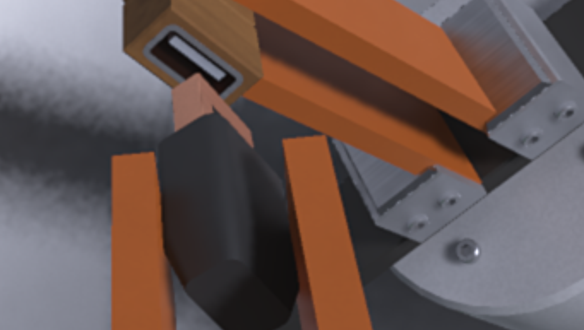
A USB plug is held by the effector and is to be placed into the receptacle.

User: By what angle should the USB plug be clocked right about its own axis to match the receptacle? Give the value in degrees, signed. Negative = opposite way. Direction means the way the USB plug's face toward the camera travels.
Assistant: -11
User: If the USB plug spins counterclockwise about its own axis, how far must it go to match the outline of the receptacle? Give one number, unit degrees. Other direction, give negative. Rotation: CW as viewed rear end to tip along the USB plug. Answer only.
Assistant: 11
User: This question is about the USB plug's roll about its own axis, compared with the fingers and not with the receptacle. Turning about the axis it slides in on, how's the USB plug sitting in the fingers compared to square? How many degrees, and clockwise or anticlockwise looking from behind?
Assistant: 31 degrees anticlockwise
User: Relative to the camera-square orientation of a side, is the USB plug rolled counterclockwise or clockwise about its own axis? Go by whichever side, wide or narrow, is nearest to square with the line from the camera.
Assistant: counterclockwise
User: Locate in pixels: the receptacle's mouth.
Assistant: (193, 65)
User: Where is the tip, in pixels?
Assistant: (211, 110)
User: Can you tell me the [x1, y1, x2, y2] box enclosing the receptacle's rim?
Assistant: [147, 28, 238, 101]
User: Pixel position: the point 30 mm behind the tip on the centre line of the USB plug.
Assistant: (232, 265)
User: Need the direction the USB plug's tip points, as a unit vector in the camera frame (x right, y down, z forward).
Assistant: [0.02, -0.48, 0.88]
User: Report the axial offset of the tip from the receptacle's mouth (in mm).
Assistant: 11.0 mm
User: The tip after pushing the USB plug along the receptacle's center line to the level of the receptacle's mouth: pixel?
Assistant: (206, 64)
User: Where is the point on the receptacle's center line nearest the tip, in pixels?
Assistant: (196, 111)
